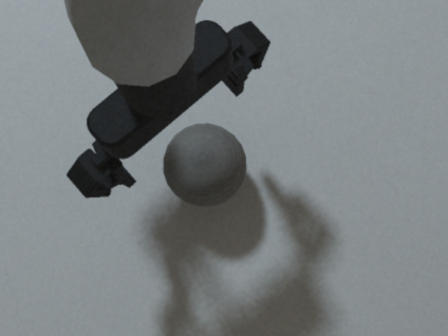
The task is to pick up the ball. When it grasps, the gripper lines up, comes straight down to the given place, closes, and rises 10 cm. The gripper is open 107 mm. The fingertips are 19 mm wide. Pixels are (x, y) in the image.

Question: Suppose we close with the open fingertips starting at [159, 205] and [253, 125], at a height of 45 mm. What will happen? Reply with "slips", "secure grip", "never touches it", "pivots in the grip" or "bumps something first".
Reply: secure grip
